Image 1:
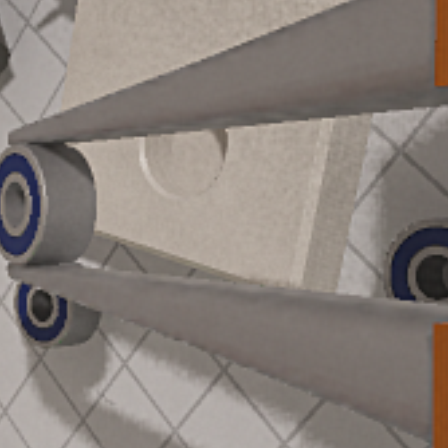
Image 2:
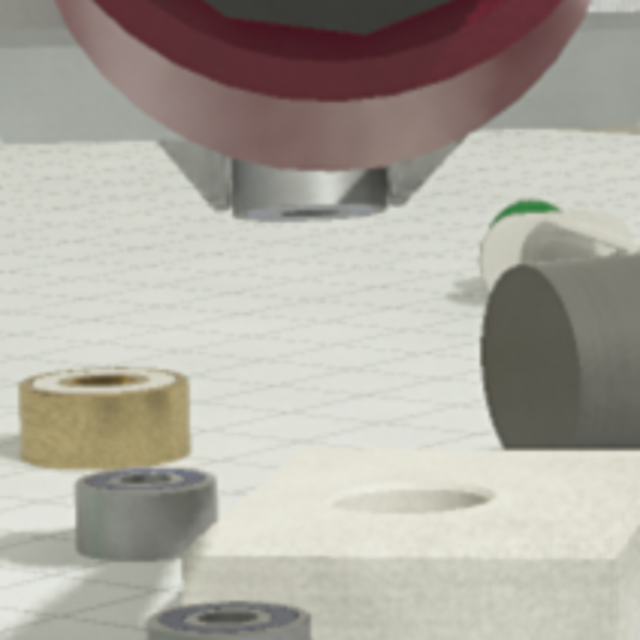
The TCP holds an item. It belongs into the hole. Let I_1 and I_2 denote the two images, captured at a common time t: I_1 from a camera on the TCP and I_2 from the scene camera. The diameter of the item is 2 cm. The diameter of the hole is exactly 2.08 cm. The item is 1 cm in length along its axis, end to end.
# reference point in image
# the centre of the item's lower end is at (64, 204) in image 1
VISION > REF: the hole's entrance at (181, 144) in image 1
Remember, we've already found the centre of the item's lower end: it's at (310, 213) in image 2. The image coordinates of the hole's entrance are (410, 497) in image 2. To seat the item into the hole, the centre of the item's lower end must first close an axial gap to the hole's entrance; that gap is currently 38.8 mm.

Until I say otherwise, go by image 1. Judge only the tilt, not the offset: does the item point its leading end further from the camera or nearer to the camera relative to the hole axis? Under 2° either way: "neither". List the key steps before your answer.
Leading end at (64, 204)
10 mm back along its center line: (12, 204)
If it were straight, that would be at (21, 203)
The difference has a component of 9.6 px further from the camera
At about 4.12 px/mm, that's 9.6 / 4.12 = 2.3 mm
Its tail end leans asin(2.3 / 10) = 13° that way, so its leading end points nearer to the camera
Answer: Nearer
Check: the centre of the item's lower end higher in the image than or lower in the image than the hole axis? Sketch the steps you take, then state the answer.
Leading end at (64, 204), hole at (181, 144)
Gap along the axis ≈ 38.8 mm
Pushed straight in, it lands at (207, 205)
Its miss has a component of 60.0 px toward the bottom of the picture
Scale that way ≈ 5.11 px/mm
Offset = 60.0 / 5.11 = 11.7 mm
Answer: Lower
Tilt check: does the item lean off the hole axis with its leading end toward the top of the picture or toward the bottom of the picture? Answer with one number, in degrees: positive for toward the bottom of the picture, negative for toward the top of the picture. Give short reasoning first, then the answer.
Leading end at (64, 204)
10 mm back along its center line: (12, 204)
If it were straight, that would be at (21, 203)
The difference has a component of 1.5 px toward the bottom of the picture
At about 6.11 px/mm, that's 1.5 / 6.11 = 0.2 mm
Its tail end leans asin(0.2 / 10) = 1° that way, so its leading end points toward the top of the picture
Answer: -1
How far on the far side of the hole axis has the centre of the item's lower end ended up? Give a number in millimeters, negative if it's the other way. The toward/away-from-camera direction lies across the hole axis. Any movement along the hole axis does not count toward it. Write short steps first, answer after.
Image 1: leading end at (64, 204), hole at (181, 144)
Image 2: leading end at (310, 213), hole at (410, 497)
Let g be the gap along the axis, d the offset away from image 1's camera, and s the offset downward in image 1
s ≈ 11.7 mm
In image 1 it looks 18.7 mm out along the axis: 0.63 g + 0.77 d - 0.03 s = 18.7
In image 2 it looks 36.9 mm out along the axis: 0.98 g + 0.18 d = 36.9
Solving: g = 39.0 mm, d = -7.1 mm
Answer: -7.1
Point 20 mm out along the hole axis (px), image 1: (112, 139)
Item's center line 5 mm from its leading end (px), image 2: (308, 174)
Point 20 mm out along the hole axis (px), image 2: (406, 346)
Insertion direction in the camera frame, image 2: [0.03, 1.00, 0.08]
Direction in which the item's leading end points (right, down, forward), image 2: [0.05, 0.99, -0.16]
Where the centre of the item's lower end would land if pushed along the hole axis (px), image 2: (318, 509)
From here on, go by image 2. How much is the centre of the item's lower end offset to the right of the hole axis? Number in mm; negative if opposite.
-11.9
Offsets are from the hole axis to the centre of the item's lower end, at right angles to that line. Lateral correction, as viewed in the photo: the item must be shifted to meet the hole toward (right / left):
Right
